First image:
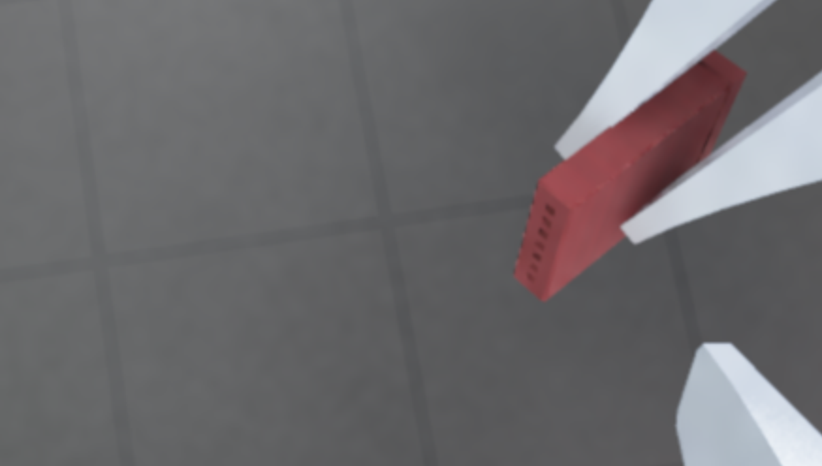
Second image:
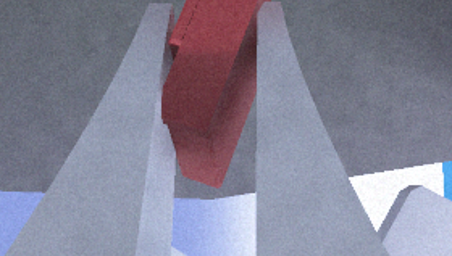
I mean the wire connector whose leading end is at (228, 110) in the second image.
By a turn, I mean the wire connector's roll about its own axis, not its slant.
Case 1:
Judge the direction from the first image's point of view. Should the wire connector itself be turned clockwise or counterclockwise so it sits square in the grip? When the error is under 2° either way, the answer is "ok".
clockwise

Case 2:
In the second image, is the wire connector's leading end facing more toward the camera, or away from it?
away

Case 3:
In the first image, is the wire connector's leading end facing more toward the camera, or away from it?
toward

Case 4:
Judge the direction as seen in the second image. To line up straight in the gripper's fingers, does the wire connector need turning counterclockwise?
yes
